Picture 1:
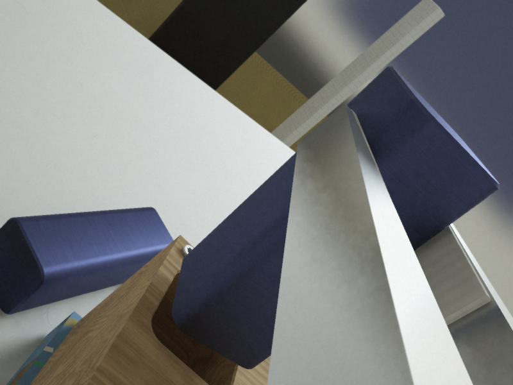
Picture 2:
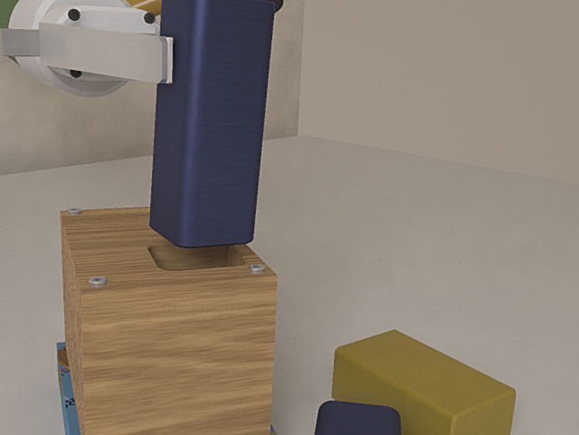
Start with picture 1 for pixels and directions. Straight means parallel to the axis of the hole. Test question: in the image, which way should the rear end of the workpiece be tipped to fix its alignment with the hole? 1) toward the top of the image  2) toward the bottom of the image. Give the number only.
2
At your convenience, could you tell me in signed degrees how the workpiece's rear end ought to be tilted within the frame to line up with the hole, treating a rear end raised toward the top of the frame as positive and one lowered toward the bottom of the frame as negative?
-3°
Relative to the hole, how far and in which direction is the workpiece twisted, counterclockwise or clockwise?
It's twisted 11° counterclockwise.
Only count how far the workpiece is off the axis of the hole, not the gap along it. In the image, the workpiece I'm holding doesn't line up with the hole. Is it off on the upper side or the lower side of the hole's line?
upper
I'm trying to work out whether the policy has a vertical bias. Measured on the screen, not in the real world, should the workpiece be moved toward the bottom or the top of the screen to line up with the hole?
Bottom
